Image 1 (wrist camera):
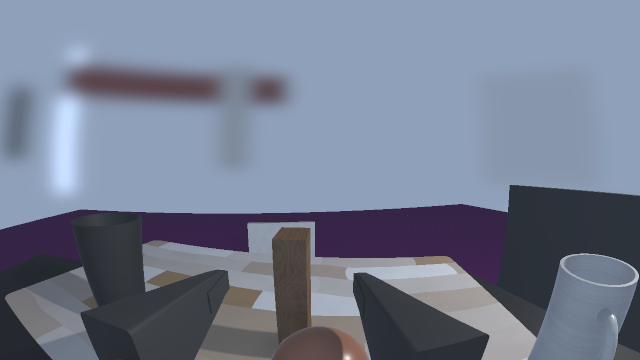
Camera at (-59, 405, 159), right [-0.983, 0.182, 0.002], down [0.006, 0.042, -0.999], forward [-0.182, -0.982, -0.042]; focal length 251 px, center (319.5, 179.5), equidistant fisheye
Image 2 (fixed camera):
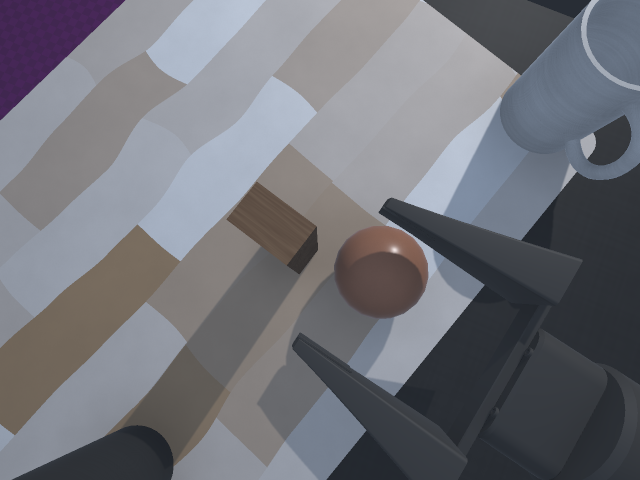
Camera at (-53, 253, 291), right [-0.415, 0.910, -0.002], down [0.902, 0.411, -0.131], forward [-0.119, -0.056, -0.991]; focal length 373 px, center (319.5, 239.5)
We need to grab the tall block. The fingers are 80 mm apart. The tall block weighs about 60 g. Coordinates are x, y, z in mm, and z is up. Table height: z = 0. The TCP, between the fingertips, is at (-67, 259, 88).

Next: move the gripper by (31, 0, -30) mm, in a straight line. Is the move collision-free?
No

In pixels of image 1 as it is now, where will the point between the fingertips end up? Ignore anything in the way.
(244, 322)

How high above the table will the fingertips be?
58 mm

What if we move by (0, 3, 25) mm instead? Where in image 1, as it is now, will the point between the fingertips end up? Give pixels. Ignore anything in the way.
(288, 247)

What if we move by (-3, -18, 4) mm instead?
(291, 266)

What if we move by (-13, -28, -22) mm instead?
(305, 291)
